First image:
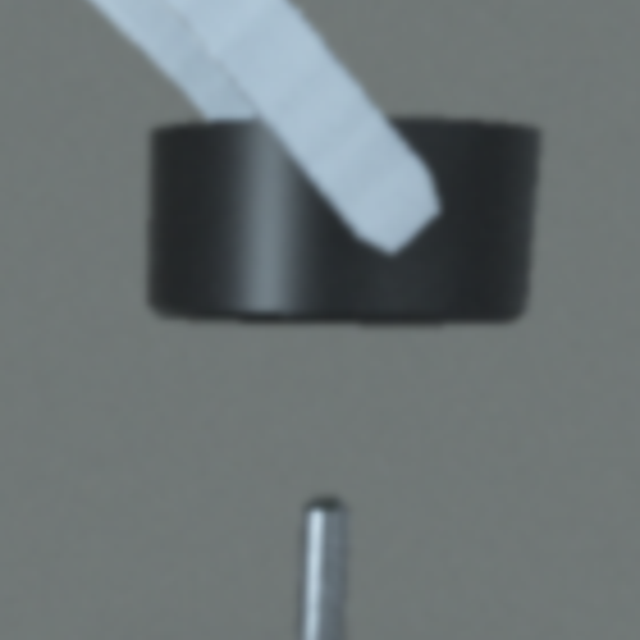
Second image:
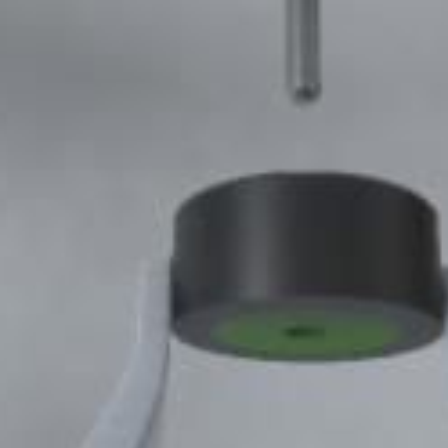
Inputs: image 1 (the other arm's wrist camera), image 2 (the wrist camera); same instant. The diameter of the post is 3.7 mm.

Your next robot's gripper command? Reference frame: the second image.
It's lined up and straight, so push it straight on.
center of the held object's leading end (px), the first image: [334, 319]
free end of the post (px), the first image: [326, 497]
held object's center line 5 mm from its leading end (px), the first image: [337, 246]
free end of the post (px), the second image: [303, 103]
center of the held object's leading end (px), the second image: [304, 215]
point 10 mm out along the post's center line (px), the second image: [304, 190]
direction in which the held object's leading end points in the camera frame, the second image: [0.04, -0.93, 0.36]
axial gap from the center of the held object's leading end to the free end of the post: 12.8 mm
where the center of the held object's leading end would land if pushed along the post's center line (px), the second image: [303, 103]
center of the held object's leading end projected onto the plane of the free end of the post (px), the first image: [326, 497]
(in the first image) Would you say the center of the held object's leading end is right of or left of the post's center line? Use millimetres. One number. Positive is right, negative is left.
0.0
